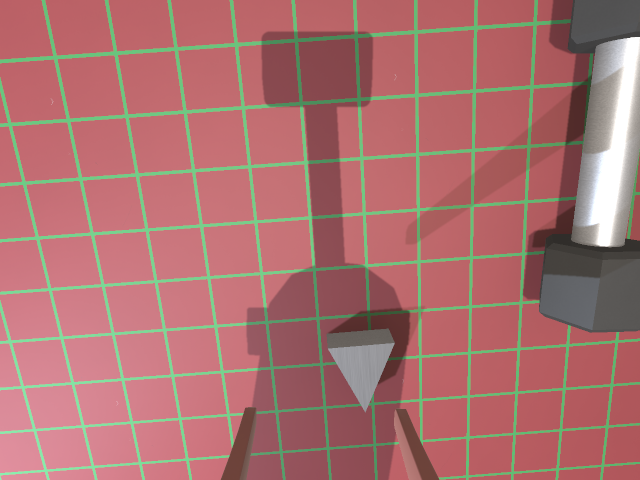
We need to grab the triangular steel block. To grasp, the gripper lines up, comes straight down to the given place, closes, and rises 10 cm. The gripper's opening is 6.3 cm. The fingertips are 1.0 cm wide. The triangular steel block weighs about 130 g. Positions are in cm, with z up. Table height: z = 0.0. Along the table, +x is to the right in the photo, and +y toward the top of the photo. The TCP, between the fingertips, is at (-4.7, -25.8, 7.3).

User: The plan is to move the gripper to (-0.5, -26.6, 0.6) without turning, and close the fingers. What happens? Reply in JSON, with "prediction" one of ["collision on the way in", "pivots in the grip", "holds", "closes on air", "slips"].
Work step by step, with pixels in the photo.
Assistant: Open fingertips: (338, 353) and (438, 354)
Their height above the table: 0.6 cm
Way in: a finger hits the triangular steel block at (339, 358).
Answer: {"prediction": "collision on the way in"}
